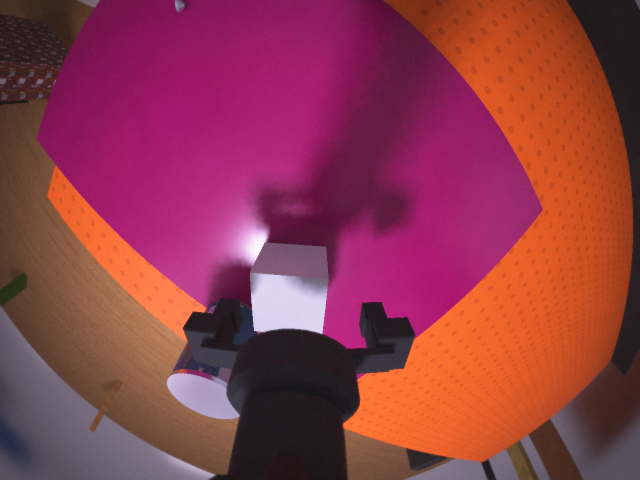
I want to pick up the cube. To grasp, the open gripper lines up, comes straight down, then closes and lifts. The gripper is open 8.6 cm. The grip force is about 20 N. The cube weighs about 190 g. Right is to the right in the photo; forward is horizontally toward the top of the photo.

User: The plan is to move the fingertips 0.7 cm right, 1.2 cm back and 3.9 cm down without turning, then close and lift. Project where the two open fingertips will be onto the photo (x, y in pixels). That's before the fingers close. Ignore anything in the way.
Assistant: (261, 294) and (360, 296)

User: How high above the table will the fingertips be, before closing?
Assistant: 4.2 cm

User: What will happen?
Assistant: A finger hits the cube on the way in.

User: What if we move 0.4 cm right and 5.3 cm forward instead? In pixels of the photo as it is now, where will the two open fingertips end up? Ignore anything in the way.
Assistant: (235, 242) and (373, 245)

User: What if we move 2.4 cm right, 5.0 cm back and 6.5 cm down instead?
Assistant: (287, 311) and (369, 312)

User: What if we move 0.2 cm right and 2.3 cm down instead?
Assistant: (250, 293) and (358, 295)

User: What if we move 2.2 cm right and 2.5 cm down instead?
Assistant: (275, 292) and (382, 293)
